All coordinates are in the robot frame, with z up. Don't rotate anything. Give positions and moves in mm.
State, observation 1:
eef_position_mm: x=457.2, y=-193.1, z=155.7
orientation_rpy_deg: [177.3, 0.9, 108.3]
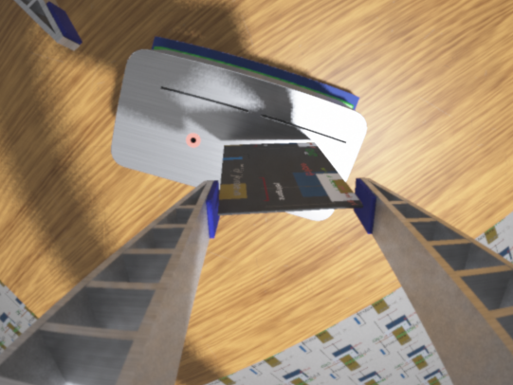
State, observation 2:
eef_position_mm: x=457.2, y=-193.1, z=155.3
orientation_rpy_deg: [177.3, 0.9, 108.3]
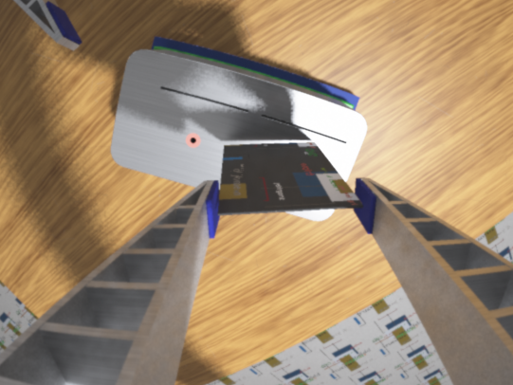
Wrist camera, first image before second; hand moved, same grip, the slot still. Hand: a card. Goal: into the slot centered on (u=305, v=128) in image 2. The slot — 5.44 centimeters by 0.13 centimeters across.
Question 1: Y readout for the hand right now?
-193.1 mm

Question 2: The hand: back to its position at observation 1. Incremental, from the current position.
x=0.0, y=0.0, z=0.4
